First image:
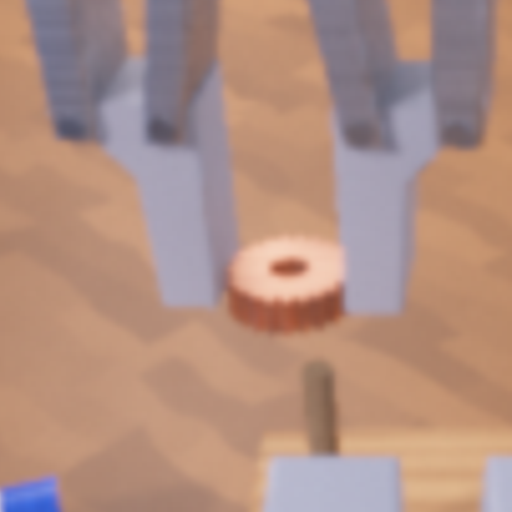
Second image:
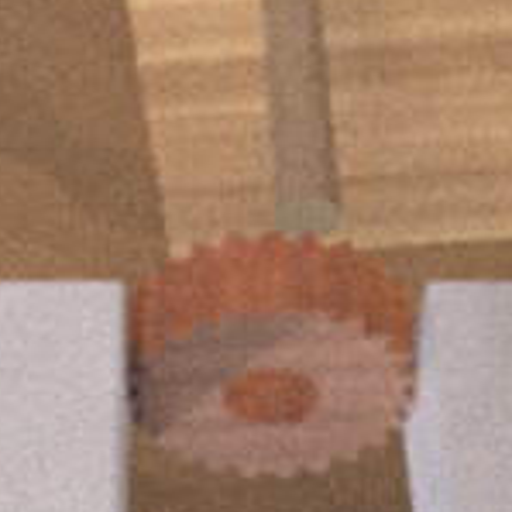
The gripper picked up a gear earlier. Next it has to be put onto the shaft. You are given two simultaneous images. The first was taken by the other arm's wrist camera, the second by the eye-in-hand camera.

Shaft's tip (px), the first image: (317, 368)
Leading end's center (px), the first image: (291, 302)
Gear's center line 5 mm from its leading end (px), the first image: (290, 277)
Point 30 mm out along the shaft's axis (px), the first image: (305, 219)
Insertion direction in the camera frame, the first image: [0.06, 0.90, 0.44]
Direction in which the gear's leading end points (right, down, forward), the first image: [0.06, 0.90, 0.43]
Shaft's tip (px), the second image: (308, 218)
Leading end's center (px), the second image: (267, 319)
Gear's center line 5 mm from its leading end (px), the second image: (270, 374)
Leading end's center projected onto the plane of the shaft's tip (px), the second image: (260, 200)
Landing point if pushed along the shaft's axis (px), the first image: (296, 360)

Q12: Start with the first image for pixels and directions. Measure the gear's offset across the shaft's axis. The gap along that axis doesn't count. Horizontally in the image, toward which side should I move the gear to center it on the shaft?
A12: The right.

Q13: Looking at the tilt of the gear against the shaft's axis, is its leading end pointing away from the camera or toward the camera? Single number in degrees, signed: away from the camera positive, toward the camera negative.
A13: -0.6

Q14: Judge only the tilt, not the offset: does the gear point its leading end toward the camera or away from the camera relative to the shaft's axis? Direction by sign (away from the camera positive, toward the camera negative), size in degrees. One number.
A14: -0.6

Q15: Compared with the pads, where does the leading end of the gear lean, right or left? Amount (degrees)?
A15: Unclear from this view: somewhere between 23.0° left and 7.0° right. A closer look or another angle would help.

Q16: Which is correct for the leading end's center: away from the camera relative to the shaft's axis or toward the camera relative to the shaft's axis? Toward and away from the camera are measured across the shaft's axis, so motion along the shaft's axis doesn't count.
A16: Away
